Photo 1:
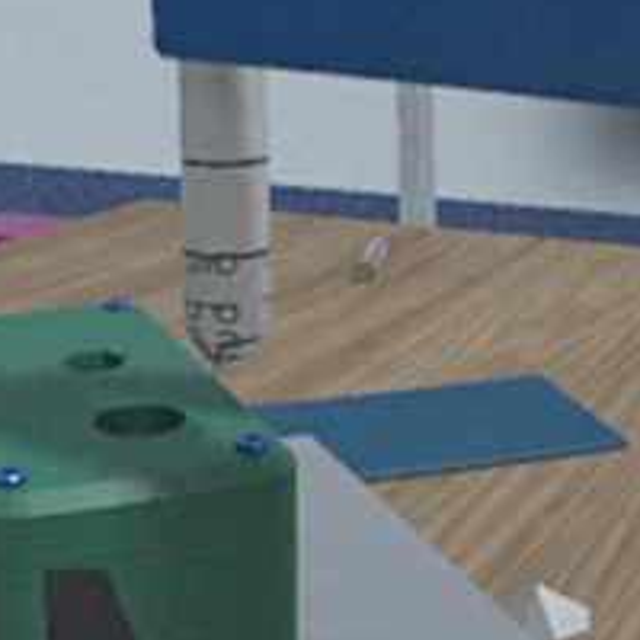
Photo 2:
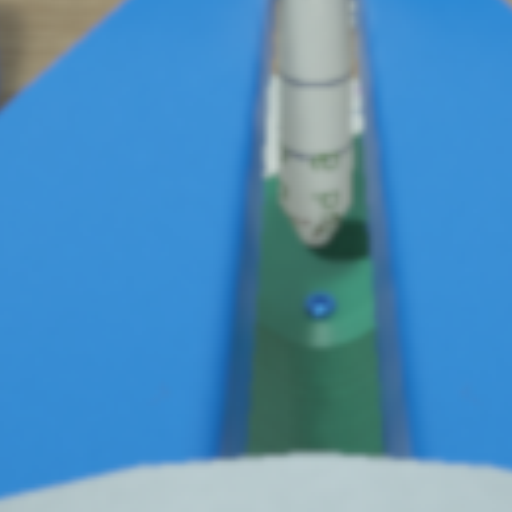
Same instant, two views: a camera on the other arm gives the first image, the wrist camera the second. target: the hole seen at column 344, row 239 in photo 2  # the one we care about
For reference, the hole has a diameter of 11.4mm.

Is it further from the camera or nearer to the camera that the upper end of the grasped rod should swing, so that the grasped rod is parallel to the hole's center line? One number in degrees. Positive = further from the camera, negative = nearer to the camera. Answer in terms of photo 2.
1
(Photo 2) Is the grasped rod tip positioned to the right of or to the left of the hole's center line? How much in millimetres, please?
left, 4.1 mm
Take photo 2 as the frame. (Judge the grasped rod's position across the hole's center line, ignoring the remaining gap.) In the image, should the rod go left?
No
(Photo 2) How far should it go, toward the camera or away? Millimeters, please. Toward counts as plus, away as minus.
-13.4 mm
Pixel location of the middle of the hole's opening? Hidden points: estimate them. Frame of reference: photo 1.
(140, 420)
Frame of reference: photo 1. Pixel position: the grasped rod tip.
(227, 372)
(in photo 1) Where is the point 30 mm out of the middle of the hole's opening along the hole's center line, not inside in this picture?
(127, 172)
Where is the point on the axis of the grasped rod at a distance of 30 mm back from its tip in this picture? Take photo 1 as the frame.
(223, 100)
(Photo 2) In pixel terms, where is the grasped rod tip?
(315, 237)
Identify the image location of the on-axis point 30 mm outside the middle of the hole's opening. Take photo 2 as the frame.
(338, 42)
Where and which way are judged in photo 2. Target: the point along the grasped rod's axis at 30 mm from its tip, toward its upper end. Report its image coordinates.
(315, 23)
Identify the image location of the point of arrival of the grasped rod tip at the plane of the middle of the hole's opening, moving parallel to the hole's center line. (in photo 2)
(317, 297)
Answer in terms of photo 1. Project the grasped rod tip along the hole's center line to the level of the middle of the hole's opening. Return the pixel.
(228, 446)
